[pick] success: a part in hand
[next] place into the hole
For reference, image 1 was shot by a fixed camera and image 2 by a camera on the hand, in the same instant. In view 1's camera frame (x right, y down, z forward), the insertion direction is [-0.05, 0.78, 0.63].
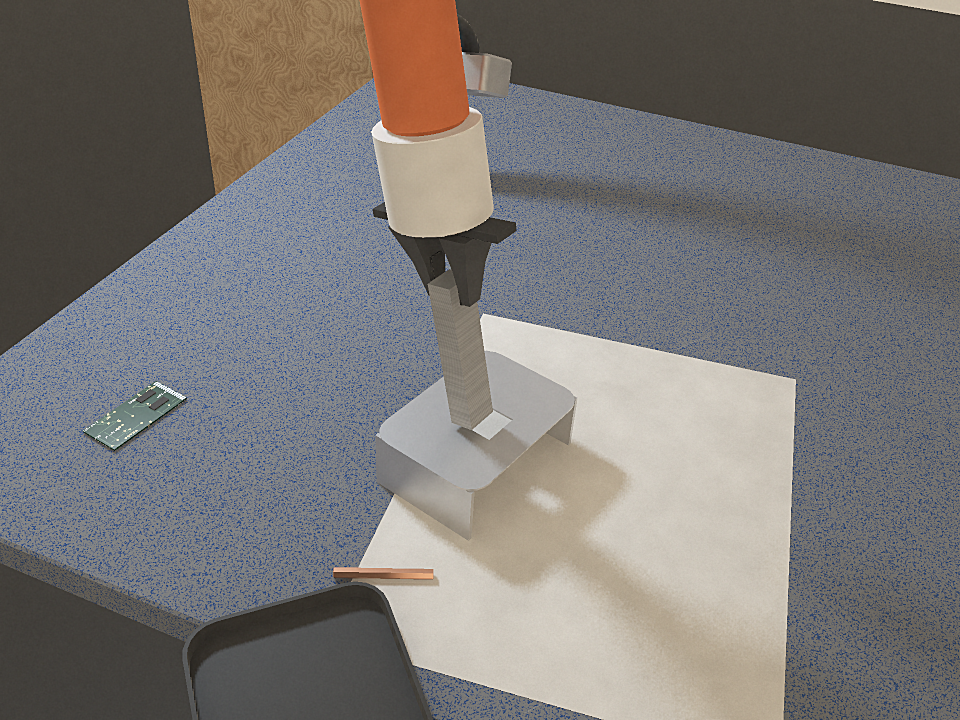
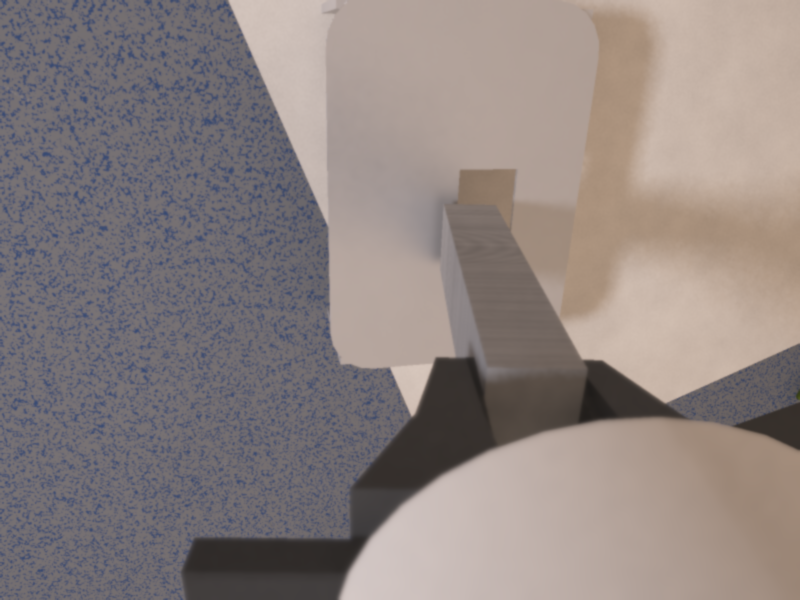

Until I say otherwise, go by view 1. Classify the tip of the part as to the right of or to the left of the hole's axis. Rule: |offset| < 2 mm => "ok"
left
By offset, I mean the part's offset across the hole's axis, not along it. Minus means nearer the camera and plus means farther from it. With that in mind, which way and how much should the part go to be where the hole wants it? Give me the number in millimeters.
+2.5 mm
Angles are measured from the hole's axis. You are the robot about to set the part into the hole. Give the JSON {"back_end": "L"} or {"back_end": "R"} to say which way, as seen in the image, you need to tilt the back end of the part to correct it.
{"back_end": "R"}
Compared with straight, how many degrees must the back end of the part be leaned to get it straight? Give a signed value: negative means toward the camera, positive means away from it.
-6°
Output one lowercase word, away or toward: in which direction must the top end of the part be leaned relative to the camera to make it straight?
toward
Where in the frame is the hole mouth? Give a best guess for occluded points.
(489, 422)
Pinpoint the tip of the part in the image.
(472, 417)
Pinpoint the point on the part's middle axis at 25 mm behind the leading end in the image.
(467, 387)
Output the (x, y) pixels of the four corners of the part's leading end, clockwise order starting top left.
(451, 422), (473, 404), (493, 411), (471, 430)
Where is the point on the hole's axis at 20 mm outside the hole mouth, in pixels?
(490, 400)
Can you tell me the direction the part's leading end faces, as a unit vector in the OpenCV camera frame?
[0.12, 0.84, 0.53]
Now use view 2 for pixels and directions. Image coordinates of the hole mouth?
(485, 208)
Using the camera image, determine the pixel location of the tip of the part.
(467, 238)
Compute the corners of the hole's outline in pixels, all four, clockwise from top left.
(459, 169), (517, 168), (509, 243), (454, 246)
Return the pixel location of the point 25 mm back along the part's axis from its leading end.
(476, 264)
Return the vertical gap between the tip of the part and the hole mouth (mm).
6.2 mm
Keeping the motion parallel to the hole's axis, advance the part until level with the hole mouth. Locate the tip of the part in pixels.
(461, 232)
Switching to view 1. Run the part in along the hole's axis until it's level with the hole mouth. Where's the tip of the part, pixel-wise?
(472, 423)
